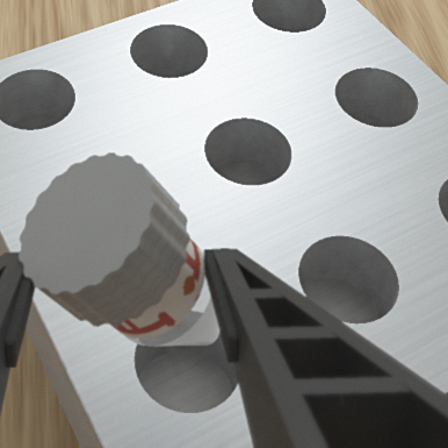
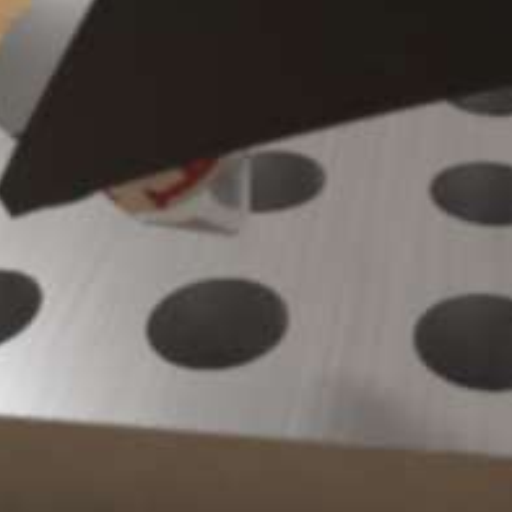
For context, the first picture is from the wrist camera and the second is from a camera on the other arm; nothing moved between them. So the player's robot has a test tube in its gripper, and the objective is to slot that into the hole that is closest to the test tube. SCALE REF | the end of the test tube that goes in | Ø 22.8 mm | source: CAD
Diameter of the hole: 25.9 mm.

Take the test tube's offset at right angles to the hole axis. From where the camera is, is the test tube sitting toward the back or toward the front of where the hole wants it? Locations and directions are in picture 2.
front
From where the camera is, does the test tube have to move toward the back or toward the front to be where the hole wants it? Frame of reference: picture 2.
back
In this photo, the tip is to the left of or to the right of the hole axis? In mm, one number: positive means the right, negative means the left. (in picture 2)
5.0
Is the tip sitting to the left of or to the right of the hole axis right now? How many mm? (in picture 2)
right, 5.0 mm
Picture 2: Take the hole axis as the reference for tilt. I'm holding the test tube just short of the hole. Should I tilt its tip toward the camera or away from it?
Toward the camera.
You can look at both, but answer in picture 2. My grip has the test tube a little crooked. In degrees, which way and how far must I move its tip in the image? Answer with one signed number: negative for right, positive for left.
21°
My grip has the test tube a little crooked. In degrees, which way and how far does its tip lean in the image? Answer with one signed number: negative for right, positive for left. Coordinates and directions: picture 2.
-21°
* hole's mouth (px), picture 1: (188, 359)
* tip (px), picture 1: (207, 332)
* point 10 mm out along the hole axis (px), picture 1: (190, 339)
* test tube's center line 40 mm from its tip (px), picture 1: (111, 244)
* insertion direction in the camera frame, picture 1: [-0.02, 0.68, 0.73]
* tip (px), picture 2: (233, 221)
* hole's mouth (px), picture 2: (217, 321)
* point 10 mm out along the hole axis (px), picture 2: (210, 277)
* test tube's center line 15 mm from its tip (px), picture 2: (193, 175)
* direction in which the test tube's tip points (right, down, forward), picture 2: [0.33, 0.27, 0.91]
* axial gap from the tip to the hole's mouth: 21.5 mm
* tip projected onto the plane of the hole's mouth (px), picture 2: (245, 321)
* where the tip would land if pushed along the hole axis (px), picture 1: (200, 376)
